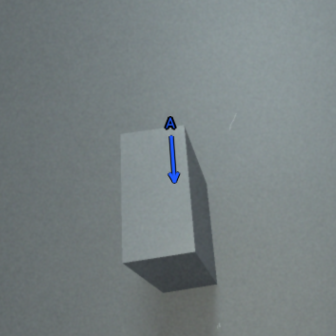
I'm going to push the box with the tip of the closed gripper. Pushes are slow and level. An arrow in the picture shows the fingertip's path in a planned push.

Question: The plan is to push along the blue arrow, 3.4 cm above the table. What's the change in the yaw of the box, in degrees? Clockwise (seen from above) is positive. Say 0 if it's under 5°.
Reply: 0
